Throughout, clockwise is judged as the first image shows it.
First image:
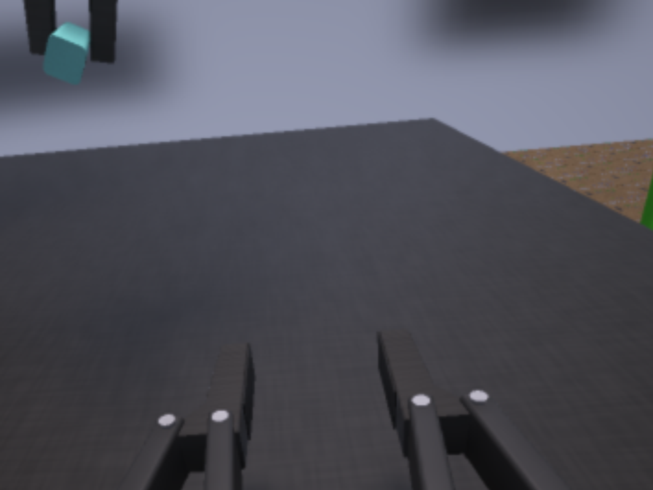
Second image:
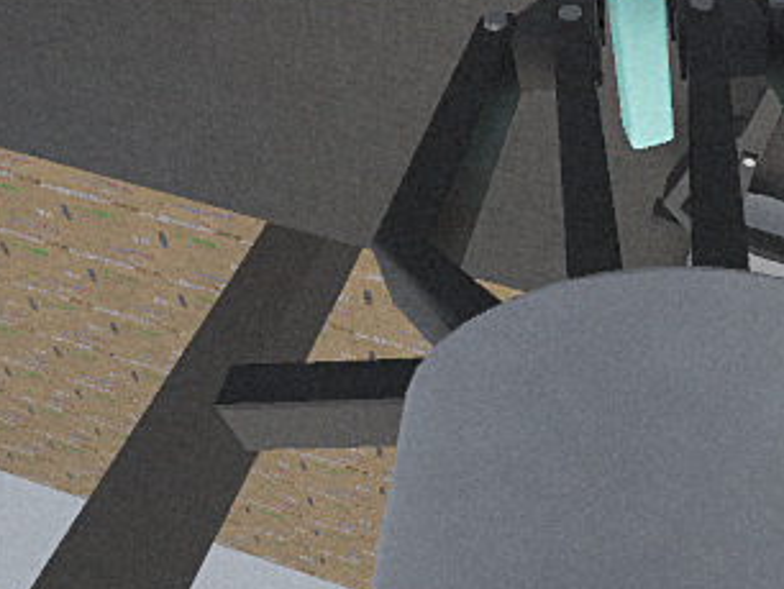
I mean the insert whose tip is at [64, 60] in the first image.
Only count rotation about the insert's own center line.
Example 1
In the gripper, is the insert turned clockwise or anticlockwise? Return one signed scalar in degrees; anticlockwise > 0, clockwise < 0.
-15
